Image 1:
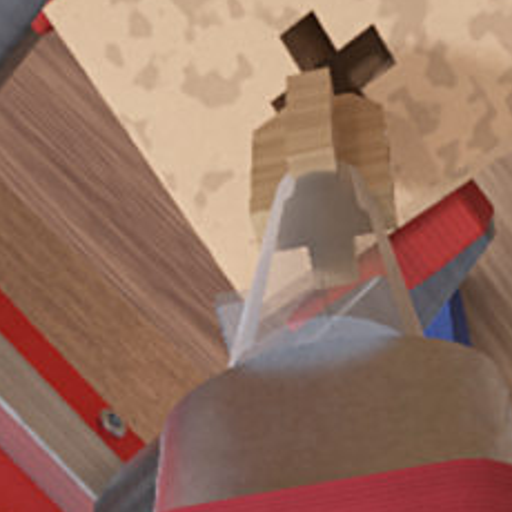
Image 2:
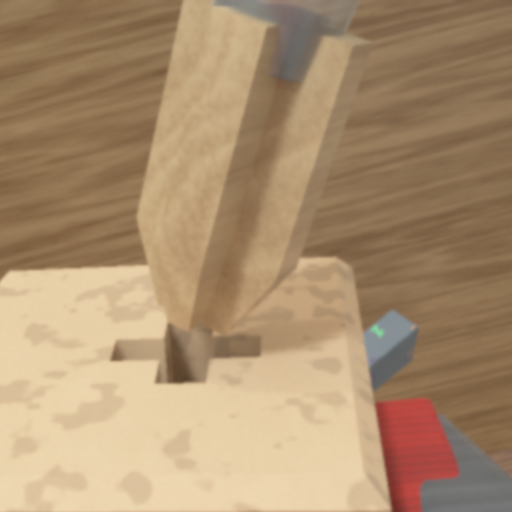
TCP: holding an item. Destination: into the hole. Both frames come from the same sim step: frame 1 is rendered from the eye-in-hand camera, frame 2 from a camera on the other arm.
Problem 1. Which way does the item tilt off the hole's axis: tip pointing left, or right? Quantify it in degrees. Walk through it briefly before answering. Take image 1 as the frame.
Tip at (319, 109)
50 mm back along its center line: (331, 405)
If it were straight, that would be at (192, 243)
The difference has a component of 127.0 px right
At about 13.59 px/mm, that's 127.0 / 13.59 = 9.3 mm
Its tail end leans asin(9.3 / 50) = 11° that way, so its tip points left
So: Left, 11°

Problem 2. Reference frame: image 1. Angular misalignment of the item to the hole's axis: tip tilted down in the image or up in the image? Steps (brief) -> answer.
Tip at (319, 109)
50 mm back along its center line: (331, 405)
If it were straight, that would be at (192, 243)
The difference has a component of 165.6 px down in the image
At about 13.85 px/mm, that's 165.6 / 13.85 = 12.0 mm
Its tail end leans asin(12.0 / 50) = 14° that way, so its tip points up in the image
So: Up

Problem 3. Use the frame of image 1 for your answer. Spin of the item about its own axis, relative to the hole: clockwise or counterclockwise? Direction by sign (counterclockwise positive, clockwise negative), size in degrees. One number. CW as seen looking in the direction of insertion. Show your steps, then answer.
Across its tip, its midline runs from (288, 116) to (351, 103)
Matched to the hole, that would run from (294, 129) to (345, 90)
So it's rolled about 25° clockwise
So: -25

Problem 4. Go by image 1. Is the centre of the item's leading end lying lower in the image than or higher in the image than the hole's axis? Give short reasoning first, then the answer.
Tip at (319, 109), hole at (332, 83)
Gap along the axis ≈ 3.6 mm
Pushed straight in, it lands at (326, 103)
Its miss has a component of 20.2 px down in the image
Scale that way ≈ 10.81 px/mm
Offset = 20.2 / 10.81 = 1.9 mm
So: Lower

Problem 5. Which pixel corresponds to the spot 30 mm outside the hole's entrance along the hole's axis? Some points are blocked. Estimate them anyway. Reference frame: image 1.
(271, 143)

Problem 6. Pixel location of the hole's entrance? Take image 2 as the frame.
(186, 348)

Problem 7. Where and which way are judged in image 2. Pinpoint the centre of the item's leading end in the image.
(195, 316)

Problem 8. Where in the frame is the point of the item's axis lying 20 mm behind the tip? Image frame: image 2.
(268, 52)

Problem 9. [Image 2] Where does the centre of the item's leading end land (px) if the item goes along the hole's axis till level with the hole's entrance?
(198, 355)

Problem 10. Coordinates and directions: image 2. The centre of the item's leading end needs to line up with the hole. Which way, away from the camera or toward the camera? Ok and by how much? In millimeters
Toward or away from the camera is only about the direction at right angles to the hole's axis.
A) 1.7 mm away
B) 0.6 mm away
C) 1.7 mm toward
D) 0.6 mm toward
A

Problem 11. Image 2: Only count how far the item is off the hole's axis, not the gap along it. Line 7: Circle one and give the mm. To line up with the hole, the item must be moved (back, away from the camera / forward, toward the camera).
Back, away from the camera, 1.7 mm
